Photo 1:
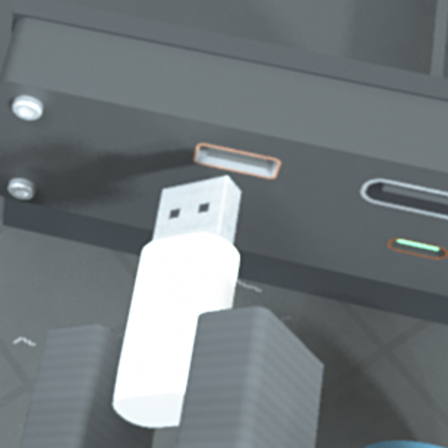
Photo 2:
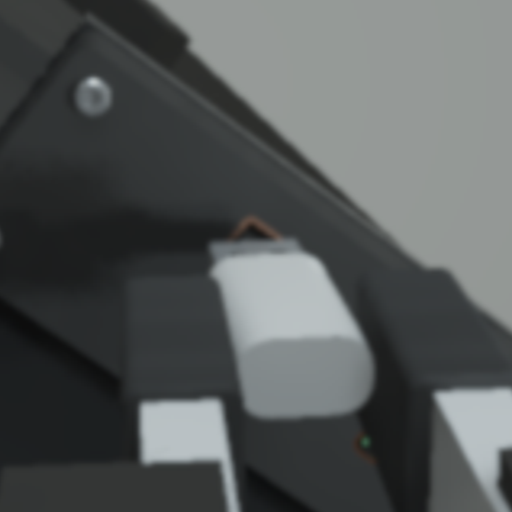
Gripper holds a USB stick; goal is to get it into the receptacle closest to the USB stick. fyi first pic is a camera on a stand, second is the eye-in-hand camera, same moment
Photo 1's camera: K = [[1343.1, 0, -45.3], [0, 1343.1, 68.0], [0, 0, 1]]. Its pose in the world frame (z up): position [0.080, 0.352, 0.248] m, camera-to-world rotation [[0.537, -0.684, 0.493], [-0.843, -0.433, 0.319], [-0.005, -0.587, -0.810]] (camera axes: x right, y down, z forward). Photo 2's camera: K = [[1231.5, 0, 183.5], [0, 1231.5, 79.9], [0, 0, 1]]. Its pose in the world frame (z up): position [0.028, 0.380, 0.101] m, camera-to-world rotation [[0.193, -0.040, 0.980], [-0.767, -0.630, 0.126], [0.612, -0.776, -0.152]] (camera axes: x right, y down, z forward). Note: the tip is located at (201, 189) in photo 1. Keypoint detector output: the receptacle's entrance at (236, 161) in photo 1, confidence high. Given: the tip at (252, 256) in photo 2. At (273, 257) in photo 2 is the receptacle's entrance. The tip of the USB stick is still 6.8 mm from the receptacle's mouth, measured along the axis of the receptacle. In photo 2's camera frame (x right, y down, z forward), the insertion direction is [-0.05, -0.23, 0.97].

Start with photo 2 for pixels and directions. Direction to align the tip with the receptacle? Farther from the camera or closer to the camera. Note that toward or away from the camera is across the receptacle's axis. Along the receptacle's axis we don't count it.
Farther
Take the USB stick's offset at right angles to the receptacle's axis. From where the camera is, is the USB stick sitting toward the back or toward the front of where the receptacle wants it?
front
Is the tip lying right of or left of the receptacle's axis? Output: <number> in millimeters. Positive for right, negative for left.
-2.7
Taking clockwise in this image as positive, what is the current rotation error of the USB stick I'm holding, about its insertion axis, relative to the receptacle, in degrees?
-39°
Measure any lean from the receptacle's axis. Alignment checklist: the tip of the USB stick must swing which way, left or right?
right
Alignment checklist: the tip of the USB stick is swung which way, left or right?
left
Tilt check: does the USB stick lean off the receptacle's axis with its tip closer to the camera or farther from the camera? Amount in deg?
Farther, 2°
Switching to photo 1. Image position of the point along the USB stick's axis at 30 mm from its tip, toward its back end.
(172, 354)
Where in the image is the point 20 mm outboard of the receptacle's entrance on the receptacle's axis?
(219, 268)
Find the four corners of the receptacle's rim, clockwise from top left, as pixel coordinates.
(200, 144), (278, 160), (272, 177), (195, 161)
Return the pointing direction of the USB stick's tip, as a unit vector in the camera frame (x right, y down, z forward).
[0.25, -0.75, 0.61]
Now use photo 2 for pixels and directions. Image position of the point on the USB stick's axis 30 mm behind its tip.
(290, 343)
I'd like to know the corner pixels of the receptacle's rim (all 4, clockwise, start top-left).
(250, 218), (318, 268), (296, 295), (227, 246)
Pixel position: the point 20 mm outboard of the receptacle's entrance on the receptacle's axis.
(292, 316)
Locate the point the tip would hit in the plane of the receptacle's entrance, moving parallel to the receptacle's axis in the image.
(247, 239)
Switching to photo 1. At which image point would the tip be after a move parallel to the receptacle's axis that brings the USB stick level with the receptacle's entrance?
(207, 155)
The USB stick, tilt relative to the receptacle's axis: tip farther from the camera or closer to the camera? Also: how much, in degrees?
Farther, 3°
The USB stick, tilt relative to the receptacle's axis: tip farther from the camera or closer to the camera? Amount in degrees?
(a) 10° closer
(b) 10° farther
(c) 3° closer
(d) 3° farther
d
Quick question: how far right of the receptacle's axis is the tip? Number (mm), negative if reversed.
-4.7
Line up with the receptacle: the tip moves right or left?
Right
